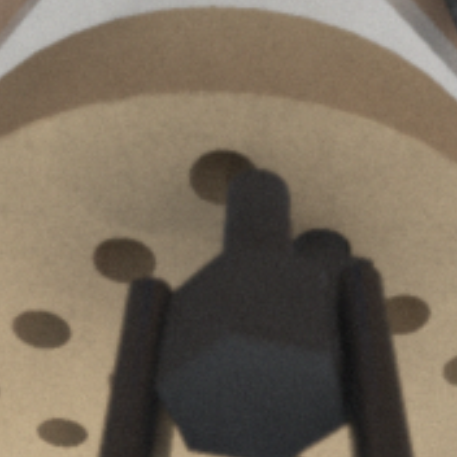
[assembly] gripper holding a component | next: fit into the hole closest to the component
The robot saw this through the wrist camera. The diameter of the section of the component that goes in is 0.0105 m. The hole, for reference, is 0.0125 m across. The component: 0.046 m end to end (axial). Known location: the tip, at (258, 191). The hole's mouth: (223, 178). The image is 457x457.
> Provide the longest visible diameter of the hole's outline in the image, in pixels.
70 px
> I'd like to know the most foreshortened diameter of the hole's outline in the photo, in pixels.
56 px
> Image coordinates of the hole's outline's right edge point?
(258, 179)
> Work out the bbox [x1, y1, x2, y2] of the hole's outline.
[189, 149, 258, 205]
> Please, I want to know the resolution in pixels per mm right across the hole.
5.6
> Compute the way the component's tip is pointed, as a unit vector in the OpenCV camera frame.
[0.01, -0.57, 0.82]
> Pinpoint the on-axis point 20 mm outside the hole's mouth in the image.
(219, 254)
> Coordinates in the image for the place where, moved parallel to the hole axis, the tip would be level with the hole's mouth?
(258, 163)
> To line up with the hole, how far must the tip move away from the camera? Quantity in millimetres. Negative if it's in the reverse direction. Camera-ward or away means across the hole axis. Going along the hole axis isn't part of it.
3.6
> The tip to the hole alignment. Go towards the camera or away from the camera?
away
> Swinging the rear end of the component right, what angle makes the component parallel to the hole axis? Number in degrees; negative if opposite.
0.7
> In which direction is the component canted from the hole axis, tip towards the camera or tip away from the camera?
away
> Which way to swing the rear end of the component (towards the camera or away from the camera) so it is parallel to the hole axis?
away
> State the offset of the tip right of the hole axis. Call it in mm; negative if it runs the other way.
6.0
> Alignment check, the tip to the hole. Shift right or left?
left
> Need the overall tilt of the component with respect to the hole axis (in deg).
5.6 deg
